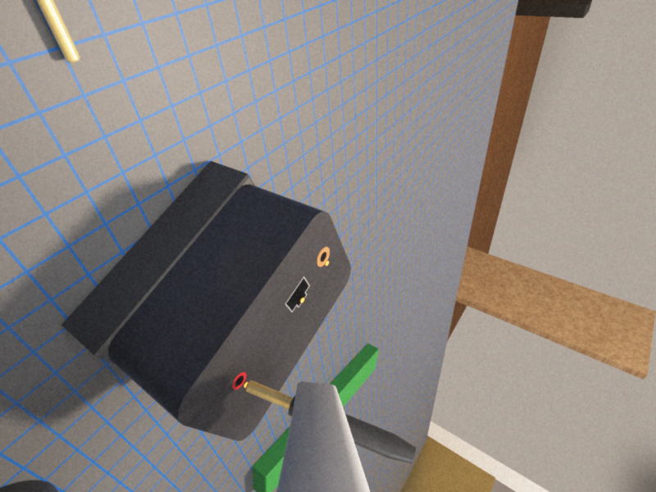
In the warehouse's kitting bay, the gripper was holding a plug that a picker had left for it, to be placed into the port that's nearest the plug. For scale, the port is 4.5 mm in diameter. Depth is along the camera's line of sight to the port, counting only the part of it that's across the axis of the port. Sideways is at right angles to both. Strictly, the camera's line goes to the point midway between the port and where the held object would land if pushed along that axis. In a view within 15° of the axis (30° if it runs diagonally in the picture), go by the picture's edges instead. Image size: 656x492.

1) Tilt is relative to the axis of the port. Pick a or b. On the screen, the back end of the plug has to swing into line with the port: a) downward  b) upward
a
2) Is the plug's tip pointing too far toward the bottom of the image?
Yes
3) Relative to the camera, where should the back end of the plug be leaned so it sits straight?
Toward the camera
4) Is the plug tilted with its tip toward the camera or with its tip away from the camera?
It's tilted 6° with its tip toward the camera.
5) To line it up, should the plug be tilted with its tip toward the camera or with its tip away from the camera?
Tilt it 6° with its tip away from the camera.
